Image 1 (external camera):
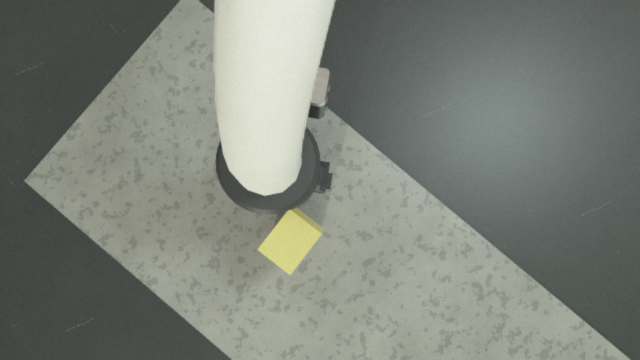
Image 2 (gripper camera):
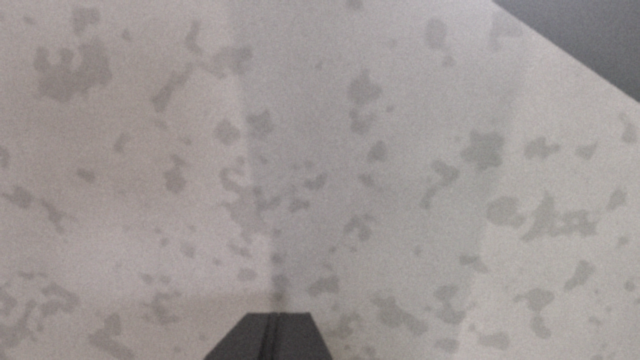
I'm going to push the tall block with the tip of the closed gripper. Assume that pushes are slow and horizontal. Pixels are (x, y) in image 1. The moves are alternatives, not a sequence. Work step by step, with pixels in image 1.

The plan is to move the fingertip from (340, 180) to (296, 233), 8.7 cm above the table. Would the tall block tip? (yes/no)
Center of mass: (293, 237)
The push is 8.7 cm up, and the edge of the base is 2.1 cm past the center of mass.
Tipping takes table friction over about 0.2, and most tables have more.
Answer: yes

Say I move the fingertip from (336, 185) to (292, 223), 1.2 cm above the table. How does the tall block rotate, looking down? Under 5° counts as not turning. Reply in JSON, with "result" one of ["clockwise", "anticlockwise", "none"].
Center of mass: (293, 237)
Looking along the push, its line passes 1.1 cm right of the center of mass.
Pushing on the right turns it counterclockwise.
Answer: {"result": "anticlockwise"}

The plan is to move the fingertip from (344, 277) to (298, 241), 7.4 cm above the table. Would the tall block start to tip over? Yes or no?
Center of mass: (293, 237)
The push is 7.4 cm up, and the edge of the base is 1.7 cm past the center of mass.
Tipping takes table friction over about 0.2, and most tables have more.
Answer: Yes

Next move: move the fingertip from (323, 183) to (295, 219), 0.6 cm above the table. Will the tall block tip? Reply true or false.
Center of mass: (293, 237)
The push is 0.6 cm up, and the edge of the base is 2.2 cm past the center of mass.
Tipping takes table friction over about 3.7, and most tables have less.
Answer: false
